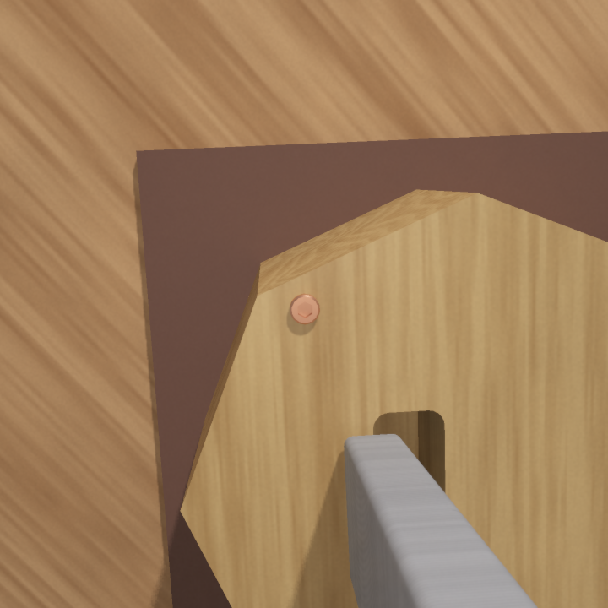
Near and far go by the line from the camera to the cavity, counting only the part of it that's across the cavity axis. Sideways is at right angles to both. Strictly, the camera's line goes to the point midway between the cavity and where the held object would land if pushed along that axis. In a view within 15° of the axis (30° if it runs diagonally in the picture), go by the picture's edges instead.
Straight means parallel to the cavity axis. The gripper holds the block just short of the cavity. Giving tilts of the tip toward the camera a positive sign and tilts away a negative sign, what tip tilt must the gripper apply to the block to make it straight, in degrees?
+8°
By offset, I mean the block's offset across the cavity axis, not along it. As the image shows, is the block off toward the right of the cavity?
No
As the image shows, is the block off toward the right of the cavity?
No
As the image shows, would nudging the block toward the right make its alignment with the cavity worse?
No
